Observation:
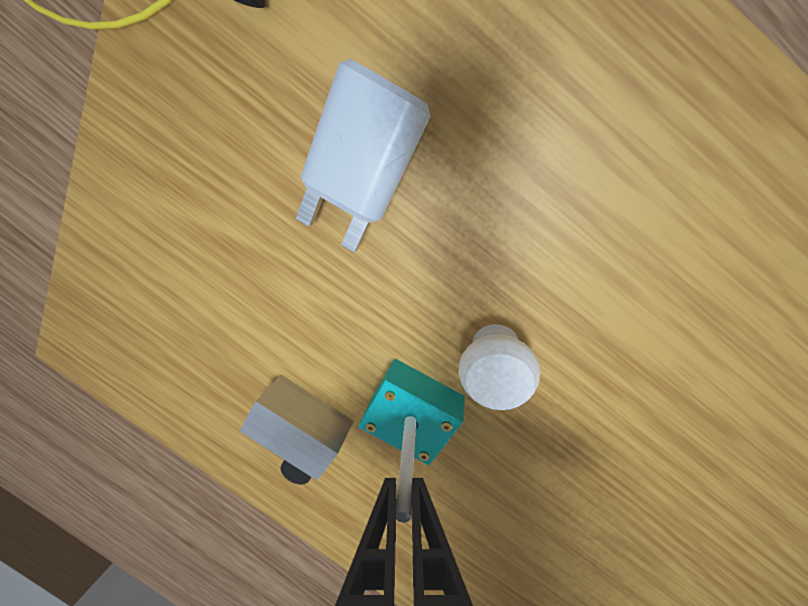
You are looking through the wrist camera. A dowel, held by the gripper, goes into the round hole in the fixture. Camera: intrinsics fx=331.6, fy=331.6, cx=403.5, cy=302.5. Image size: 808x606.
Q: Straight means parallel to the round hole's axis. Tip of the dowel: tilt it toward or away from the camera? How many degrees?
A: Toward, 2°
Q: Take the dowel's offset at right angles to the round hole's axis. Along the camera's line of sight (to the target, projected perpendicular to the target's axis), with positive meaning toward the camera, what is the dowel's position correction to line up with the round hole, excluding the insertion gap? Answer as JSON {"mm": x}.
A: {"mm": -4.1}
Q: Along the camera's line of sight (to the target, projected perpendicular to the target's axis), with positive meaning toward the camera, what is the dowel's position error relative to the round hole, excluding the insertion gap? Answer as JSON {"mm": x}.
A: {"mm": 4.1}
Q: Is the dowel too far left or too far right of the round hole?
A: left
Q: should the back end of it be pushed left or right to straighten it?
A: left
